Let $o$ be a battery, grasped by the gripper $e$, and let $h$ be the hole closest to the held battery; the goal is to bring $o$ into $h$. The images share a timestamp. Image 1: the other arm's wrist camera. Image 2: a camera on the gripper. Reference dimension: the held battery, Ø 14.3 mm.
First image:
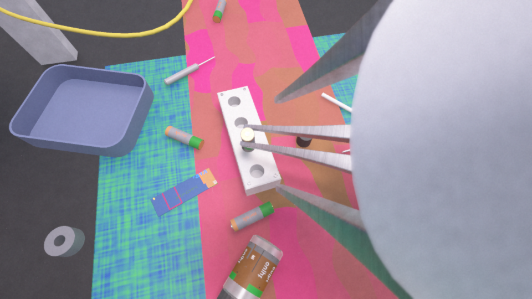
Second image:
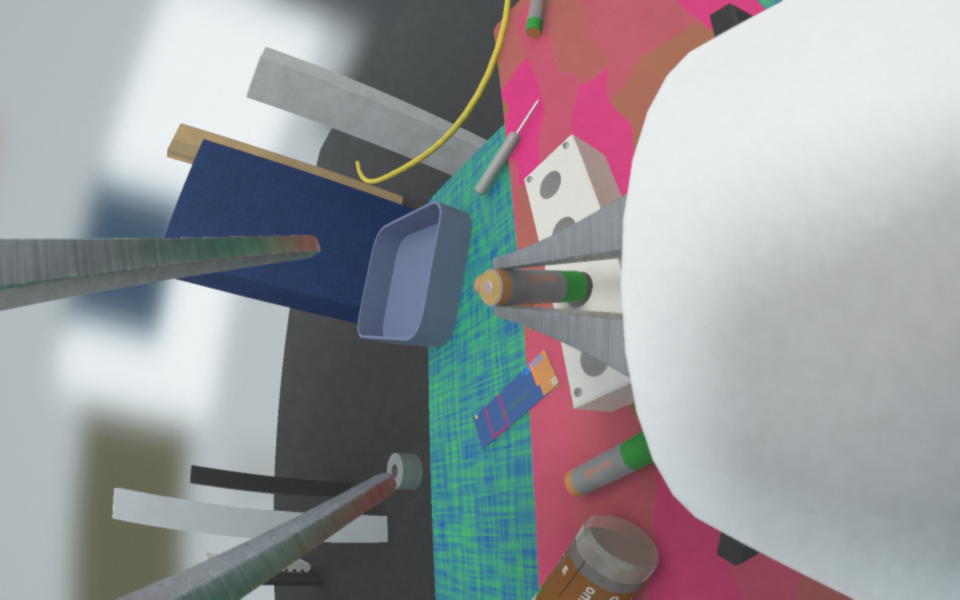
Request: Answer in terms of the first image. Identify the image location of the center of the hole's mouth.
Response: (248, 145)
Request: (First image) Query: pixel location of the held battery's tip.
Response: (249, 144)
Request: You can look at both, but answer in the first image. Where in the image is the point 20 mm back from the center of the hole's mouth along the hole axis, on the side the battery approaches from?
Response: (248, 137)
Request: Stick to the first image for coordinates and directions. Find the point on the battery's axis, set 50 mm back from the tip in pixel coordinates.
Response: (247, 134)
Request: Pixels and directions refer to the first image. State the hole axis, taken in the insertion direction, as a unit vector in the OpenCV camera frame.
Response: [-0.03, 0.43, 0.90]
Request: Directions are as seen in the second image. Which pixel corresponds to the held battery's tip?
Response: (576, 286)
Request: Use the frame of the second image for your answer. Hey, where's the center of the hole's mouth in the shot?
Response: (578, 289)
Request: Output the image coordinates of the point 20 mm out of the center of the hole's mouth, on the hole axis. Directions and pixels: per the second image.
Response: (547, 278)
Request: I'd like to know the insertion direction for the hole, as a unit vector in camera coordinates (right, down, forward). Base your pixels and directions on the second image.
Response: [0.81, 0.23, 0.54]
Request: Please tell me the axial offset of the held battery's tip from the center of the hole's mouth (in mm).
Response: 3 mm
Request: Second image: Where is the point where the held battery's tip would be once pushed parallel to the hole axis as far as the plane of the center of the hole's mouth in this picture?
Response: (580, 287)
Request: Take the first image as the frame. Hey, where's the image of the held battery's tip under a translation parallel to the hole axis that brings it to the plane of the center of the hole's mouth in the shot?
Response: (249, 145)
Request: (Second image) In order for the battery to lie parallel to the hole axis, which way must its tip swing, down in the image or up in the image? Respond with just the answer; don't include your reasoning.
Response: down
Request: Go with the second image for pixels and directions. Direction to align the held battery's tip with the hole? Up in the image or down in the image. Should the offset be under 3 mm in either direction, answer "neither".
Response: neither
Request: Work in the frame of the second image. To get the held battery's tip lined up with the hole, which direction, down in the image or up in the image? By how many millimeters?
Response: down, 1 mm
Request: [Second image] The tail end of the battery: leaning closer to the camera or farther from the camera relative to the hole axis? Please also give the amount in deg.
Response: closer, 7 degrees
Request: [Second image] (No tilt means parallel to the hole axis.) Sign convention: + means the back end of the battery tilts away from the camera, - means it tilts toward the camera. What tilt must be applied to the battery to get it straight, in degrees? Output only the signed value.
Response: +7
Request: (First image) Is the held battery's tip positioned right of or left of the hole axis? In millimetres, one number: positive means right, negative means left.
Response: 1
